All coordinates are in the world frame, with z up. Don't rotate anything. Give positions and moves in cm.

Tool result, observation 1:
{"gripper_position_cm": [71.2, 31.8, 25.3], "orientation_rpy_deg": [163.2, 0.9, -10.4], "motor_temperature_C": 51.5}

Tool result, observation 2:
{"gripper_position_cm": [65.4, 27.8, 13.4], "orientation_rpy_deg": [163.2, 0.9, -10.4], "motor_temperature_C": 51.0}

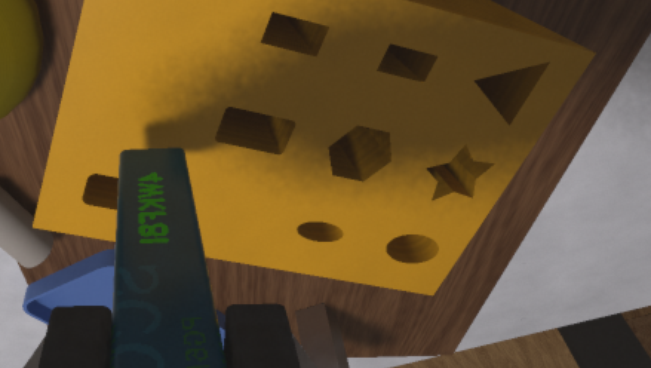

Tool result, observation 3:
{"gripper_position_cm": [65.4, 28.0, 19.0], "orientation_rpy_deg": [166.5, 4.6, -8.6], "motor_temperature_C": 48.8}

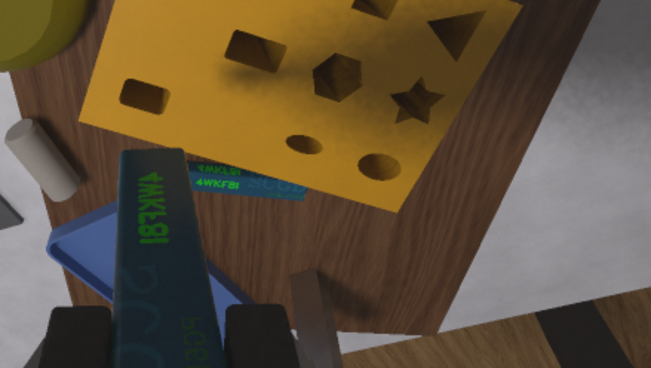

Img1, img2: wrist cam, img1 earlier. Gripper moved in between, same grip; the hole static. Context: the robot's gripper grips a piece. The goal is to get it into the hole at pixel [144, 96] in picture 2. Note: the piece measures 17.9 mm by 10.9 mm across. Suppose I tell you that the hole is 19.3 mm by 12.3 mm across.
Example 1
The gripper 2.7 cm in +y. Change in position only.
[0.0, 2.7, 0.0]
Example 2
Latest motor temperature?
48.8 C
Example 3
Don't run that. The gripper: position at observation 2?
[65.4, 27.8, 13.4]
